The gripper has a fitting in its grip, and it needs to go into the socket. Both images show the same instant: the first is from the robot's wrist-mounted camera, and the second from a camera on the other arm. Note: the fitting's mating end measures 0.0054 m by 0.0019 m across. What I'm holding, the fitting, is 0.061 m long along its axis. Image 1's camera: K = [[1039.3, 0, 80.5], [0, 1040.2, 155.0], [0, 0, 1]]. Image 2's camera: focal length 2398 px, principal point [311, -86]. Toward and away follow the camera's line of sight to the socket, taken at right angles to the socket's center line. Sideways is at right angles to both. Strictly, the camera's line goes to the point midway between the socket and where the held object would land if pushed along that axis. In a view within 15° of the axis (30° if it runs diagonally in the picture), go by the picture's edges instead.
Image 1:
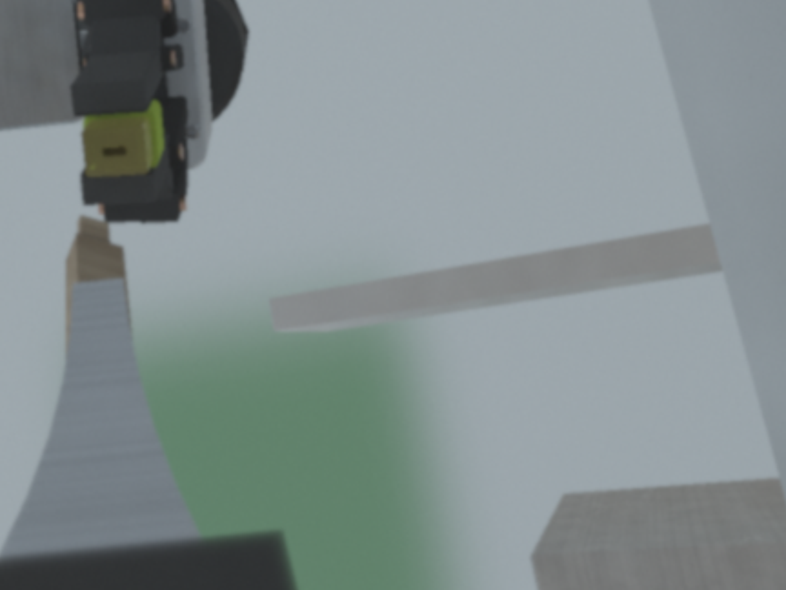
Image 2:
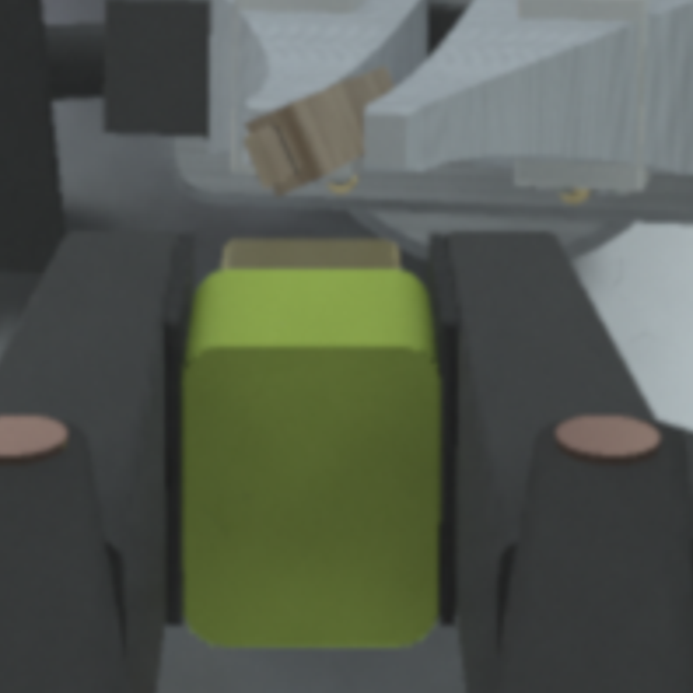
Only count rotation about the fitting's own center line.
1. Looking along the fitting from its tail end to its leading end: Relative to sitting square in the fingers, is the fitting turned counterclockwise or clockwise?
Clockwise
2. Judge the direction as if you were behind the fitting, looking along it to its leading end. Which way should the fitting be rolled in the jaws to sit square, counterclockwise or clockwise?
Counterclockwise
